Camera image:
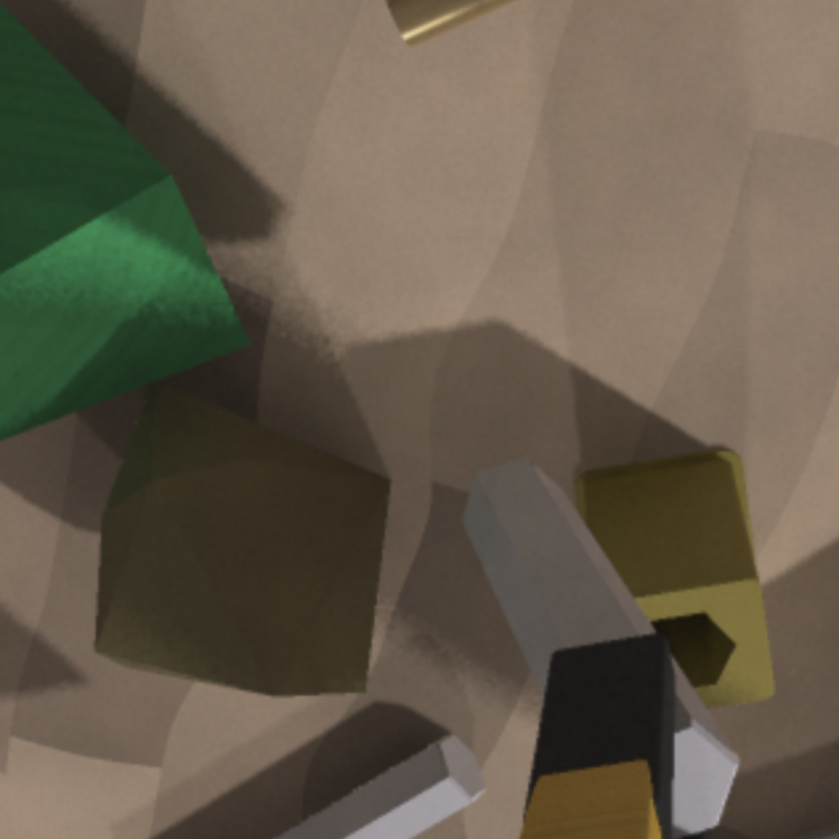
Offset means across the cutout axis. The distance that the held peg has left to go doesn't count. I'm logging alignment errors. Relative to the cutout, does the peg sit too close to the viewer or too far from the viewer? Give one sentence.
It sits too close to the viewer.
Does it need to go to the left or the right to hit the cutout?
right
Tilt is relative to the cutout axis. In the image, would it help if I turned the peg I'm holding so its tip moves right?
Yes
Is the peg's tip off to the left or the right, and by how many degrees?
The left, 13°
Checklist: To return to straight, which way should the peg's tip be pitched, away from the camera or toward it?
The tip should be pitched 8° toward the camera.
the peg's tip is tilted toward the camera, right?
no
